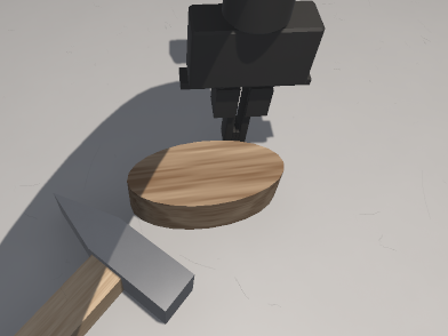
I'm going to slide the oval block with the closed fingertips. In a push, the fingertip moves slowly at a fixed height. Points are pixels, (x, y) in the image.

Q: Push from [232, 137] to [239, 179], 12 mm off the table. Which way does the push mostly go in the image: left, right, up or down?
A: down

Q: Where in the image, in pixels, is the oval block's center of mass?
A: [204, 184]

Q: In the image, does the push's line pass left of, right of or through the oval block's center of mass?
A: Right of it

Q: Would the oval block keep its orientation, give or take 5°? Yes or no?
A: No
